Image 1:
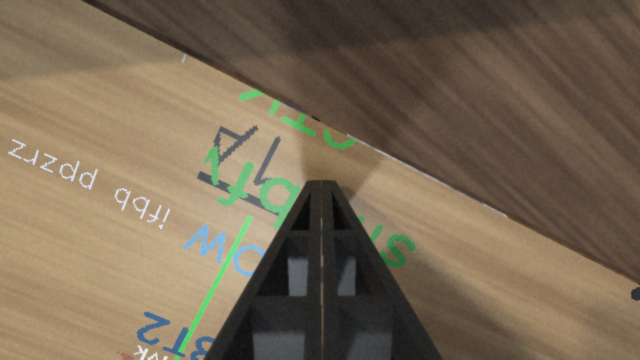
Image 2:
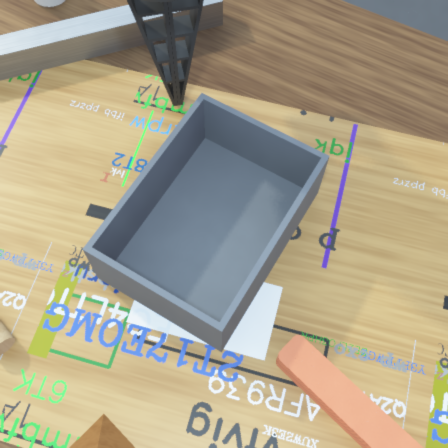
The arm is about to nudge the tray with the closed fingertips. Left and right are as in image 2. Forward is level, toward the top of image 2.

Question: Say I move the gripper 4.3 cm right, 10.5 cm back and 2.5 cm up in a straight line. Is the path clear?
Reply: No.
